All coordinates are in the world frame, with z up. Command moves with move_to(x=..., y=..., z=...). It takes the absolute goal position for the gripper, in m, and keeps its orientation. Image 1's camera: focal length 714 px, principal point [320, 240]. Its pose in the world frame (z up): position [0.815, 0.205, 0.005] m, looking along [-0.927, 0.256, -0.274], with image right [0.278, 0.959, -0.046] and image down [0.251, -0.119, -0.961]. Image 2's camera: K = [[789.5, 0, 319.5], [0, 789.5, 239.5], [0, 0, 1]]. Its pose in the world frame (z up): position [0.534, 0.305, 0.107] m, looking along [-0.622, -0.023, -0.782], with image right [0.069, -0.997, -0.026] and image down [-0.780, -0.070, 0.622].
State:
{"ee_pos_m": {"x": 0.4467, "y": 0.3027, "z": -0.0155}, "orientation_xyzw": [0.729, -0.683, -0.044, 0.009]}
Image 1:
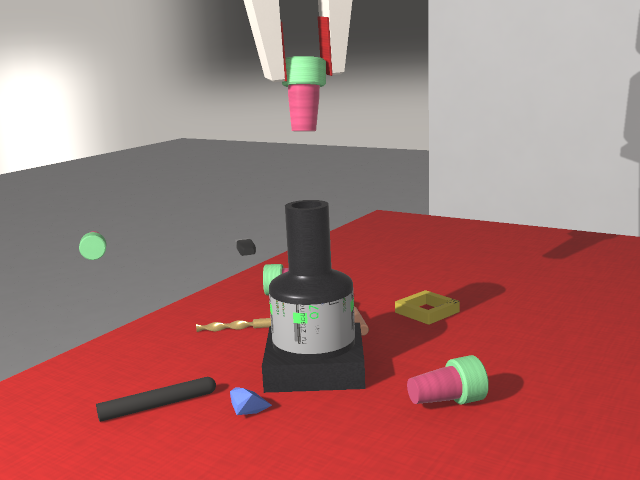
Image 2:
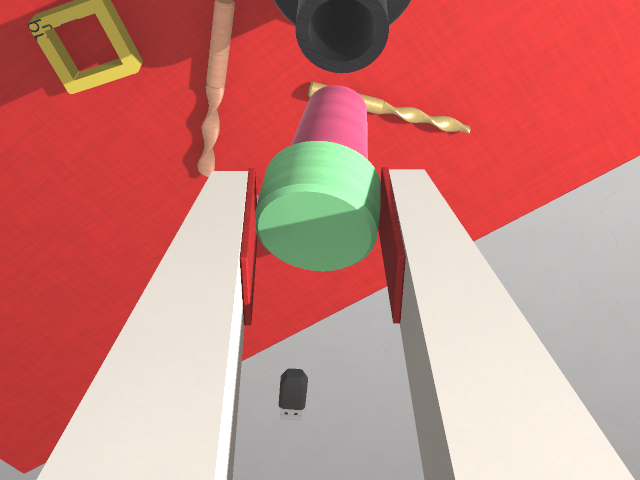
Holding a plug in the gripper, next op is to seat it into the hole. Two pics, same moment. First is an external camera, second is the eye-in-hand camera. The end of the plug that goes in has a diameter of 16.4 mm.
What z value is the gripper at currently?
-0.0155

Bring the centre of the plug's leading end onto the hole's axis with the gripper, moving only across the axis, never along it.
move_to(x=0.4475, y=0.3019, z=-0.0155)

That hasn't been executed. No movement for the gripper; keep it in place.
move_to(x=0.4467, y=0.3027, z=-0.0155)
